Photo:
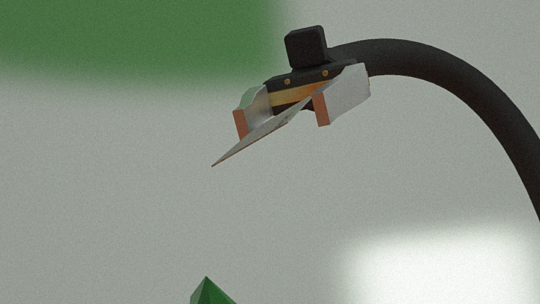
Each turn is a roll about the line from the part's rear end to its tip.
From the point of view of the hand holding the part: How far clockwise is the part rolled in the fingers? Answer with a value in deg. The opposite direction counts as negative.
18
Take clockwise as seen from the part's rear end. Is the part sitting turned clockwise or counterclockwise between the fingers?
clockwise
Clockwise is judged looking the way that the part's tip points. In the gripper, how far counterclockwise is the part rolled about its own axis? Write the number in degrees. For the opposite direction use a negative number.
-18
